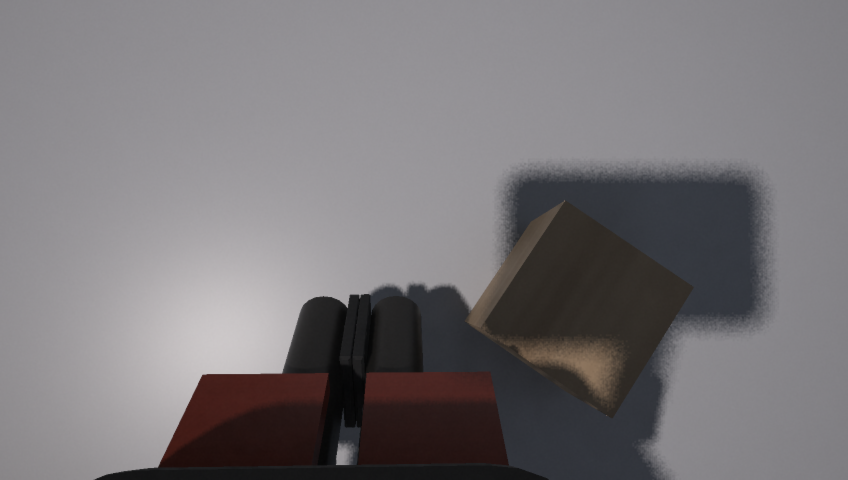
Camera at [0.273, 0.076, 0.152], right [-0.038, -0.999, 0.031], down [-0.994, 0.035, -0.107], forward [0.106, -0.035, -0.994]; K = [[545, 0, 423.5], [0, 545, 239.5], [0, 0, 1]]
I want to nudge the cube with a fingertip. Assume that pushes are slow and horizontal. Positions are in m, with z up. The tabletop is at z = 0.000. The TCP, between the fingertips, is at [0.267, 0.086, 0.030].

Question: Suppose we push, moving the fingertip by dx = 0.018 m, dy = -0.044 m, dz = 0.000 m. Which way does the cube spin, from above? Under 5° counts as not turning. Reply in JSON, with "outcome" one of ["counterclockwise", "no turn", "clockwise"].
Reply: {"outcome": "clockwise"}

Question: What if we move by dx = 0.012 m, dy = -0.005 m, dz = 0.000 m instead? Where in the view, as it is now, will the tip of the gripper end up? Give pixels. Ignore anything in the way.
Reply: [383, 269]

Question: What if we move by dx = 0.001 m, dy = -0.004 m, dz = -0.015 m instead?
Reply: [381, 318]

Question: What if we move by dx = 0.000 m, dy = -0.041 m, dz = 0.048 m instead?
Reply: [637, 332]

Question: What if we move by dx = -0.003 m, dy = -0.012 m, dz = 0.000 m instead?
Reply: [417, 336]

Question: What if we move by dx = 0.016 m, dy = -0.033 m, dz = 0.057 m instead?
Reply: [592, 203]
